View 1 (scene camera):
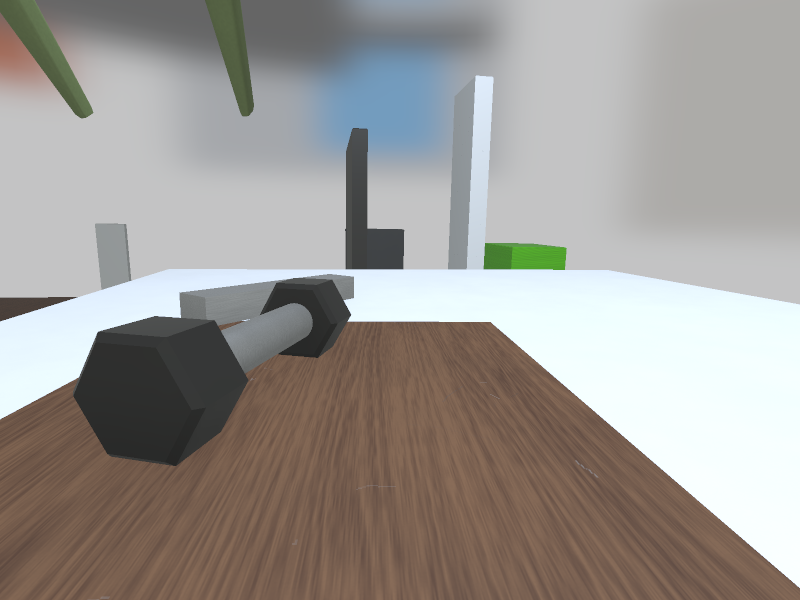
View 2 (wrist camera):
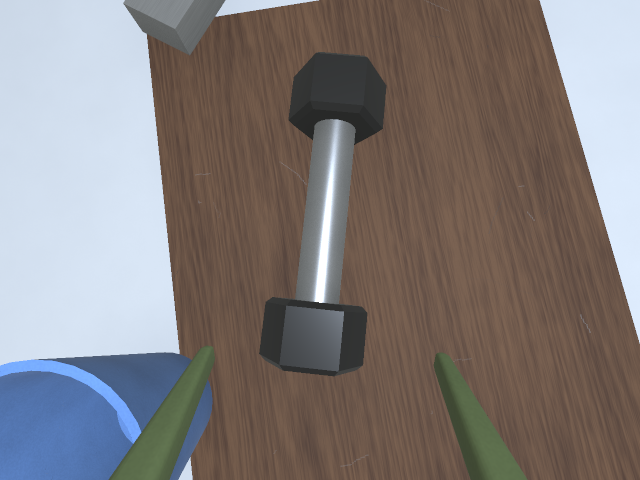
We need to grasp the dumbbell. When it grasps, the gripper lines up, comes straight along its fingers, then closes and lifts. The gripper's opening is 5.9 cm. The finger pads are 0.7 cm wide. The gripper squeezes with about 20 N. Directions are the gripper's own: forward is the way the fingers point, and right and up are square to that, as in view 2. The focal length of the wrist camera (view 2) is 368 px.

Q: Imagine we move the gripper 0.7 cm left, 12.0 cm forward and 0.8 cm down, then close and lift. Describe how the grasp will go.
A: It's held firmly, and lifts cleanly.
